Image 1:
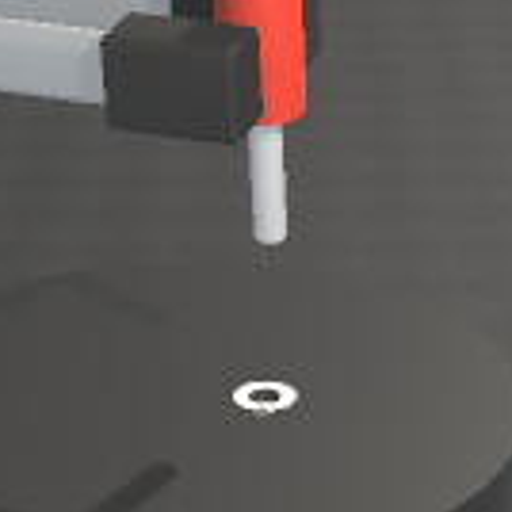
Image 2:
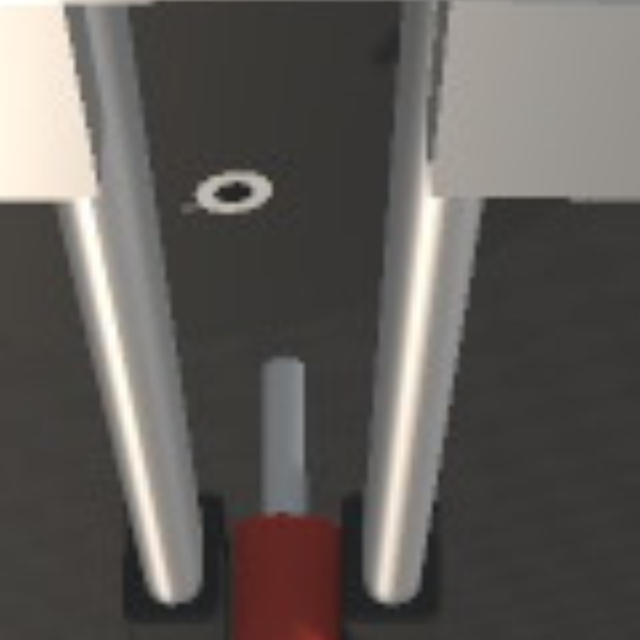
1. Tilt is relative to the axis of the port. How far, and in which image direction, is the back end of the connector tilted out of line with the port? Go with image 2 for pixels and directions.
6° to the left
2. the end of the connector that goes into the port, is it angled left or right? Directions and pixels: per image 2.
right
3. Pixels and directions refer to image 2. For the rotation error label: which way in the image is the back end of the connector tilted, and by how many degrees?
Left, 6°
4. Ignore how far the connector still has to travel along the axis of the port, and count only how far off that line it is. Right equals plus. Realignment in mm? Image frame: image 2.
-2.9 mm
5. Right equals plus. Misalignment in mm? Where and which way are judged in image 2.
2.9 mm
